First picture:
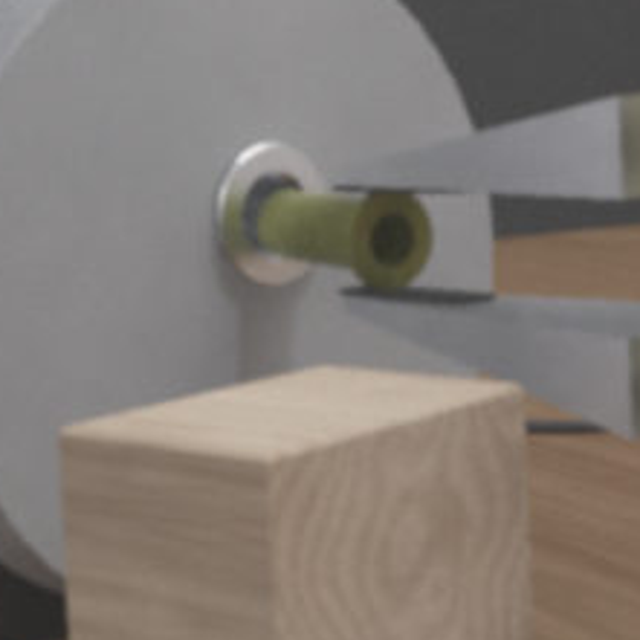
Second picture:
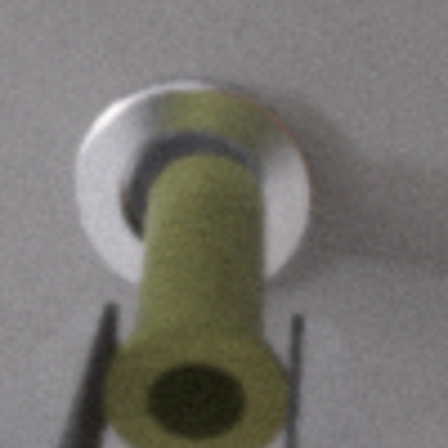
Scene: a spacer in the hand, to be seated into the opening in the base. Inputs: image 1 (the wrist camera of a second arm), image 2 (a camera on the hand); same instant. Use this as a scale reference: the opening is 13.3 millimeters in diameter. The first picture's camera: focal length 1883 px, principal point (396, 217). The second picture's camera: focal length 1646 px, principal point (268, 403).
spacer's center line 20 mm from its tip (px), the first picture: (353, 234)
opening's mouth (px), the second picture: (192, 198)
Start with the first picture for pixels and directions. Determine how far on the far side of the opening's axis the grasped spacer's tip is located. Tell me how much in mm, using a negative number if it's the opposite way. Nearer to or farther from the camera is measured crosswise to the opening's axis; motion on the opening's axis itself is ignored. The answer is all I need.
0.6
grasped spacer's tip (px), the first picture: (287, 224)
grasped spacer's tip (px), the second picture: (207, 205)
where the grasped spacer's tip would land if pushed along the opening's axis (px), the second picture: (208, 195)
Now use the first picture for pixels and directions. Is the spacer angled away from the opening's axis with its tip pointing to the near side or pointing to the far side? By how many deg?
7° to the far side
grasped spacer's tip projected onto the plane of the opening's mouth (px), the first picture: (278, 223)
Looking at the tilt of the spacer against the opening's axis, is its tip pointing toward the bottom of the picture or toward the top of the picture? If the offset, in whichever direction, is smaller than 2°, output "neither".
up
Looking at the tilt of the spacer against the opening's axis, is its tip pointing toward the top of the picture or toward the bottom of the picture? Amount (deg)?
3° up
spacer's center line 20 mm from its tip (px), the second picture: (200, 325)
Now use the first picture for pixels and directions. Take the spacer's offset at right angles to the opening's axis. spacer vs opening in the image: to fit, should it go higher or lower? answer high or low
high
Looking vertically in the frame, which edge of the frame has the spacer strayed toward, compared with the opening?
The bottom edge
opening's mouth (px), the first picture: (276, 214)
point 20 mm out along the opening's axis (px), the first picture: (352, 218)
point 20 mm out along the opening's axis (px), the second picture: (177, 292)
